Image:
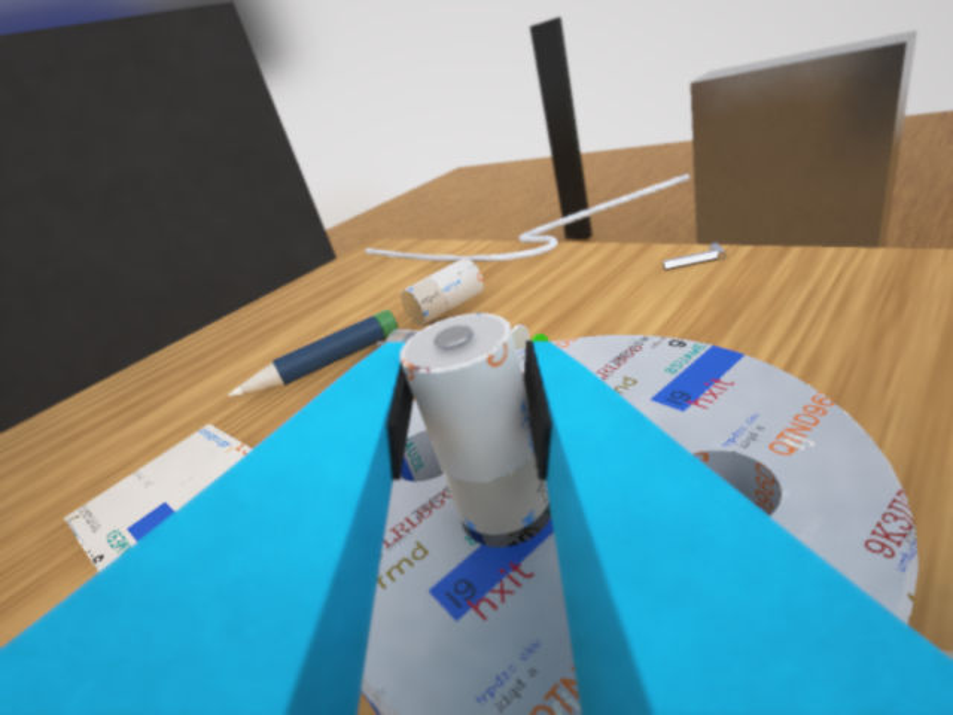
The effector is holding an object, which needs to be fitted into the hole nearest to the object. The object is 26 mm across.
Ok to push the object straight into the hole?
Yes. It's lined up and straight, so push it straight in.
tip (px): (503, 497)
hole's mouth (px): (506, 507)
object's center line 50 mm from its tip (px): (454, 339)
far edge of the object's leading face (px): (493, 467)
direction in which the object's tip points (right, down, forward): [0.25, 0.84, 0.48]
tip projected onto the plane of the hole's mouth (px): (506, 508)
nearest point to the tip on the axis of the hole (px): (503, 496)
